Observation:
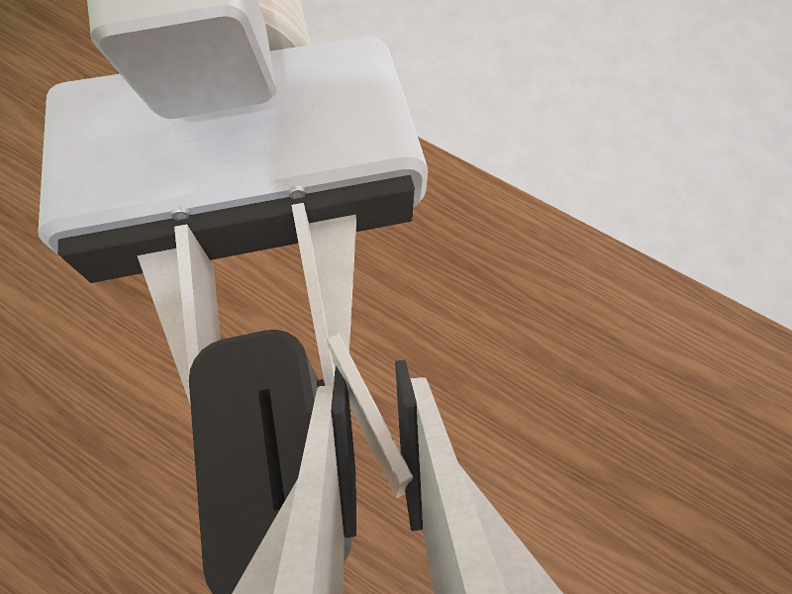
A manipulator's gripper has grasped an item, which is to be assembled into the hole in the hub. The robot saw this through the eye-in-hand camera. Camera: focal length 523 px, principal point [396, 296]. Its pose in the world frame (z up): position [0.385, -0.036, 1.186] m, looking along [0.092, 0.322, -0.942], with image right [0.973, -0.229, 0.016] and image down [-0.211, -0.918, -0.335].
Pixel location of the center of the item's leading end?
[372, 439]
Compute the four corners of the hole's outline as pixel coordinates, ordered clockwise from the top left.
[258, 391], [269, 388], [286, 507], [273, 510]
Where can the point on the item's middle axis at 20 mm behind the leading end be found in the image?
[369, 420]
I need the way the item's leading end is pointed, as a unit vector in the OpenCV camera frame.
[-0.02, 0.41, 0.91]
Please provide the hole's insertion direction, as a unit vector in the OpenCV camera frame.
[-0.02, 0.41, 0.91]
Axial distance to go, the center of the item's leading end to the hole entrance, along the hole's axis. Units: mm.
Can't tell exactly from nearly end-on: roughly 0 to 11 mm. A look from the side would settle it.
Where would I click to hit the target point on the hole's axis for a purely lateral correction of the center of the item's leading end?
[269, 445]
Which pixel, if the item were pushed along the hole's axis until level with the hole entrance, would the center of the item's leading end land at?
[373, 441]
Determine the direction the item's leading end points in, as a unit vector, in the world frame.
[-0.02, -0.08, -1.00]
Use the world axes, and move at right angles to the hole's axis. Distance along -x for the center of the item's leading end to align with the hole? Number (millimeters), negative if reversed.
+20
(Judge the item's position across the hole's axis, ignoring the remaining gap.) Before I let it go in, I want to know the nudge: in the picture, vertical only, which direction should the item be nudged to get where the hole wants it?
Down
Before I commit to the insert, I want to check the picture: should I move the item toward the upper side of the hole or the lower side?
Move it toward the lower side in the picture.
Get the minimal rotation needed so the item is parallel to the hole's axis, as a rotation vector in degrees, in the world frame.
[0, 0, 0]
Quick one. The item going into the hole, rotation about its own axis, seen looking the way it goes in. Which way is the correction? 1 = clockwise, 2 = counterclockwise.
1
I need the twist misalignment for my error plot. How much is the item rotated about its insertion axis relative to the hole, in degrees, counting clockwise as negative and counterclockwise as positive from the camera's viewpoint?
15°
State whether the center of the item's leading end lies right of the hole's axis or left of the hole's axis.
right
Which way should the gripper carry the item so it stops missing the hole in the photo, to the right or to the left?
It should carry it to the left.
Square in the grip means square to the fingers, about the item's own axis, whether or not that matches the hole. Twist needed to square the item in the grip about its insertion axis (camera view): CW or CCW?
CW
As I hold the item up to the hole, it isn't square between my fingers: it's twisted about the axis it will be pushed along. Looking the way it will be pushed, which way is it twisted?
Counterclockwise
